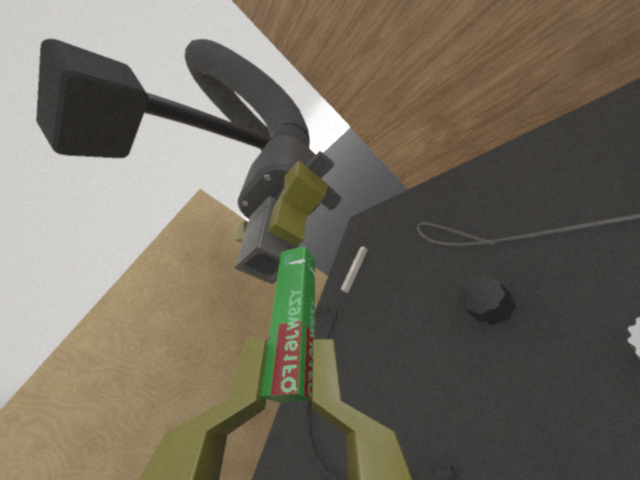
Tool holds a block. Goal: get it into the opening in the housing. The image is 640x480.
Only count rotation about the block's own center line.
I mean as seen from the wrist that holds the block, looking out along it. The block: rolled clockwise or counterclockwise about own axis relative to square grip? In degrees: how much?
22° counterclockwise

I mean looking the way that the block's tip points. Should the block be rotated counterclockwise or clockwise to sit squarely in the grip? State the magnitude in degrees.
22° clockwise

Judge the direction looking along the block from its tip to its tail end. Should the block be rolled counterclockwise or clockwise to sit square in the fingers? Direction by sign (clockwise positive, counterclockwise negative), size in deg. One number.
-22
